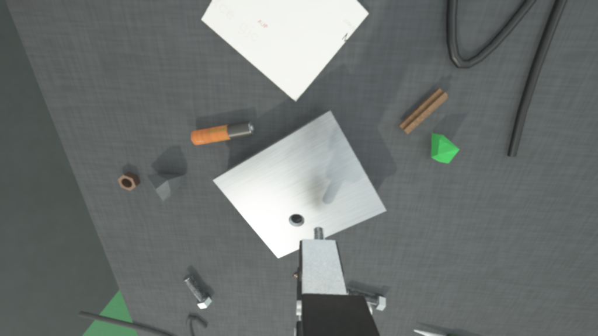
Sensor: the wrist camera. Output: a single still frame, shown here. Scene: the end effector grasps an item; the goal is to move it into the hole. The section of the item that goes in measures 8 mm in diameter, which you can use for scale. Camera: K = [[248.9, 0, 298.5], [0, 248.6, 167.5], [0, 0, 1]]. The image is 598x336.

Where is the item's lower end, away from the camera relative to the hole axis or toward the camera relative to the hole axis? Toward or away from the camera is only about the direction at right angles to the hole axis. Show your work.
Leading end at (318, 230), hole at (296, 220)
Gap along the axis ≈ 14.7 mm
Pushed straight in, it lands at (318, 217)
Its miss has a component of 3.5 px toward the camera
Scale that way ≈ 1.07 px/mm
Offset = 3.5 / 1.07 = 3.3 mm
Answer: toward

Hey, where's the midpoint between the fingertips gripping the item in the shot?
(316, 258)

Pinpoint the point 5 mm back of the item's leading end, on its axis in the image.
(318, 235)

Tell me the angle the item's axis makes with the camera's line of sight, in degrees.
39 degrees

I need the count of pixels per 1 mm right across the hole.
1.3

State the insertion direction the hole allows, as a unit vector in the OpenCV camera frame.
[0.05, -0.43, 0.90]

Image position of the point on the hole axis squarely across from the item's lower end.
(295, 233)
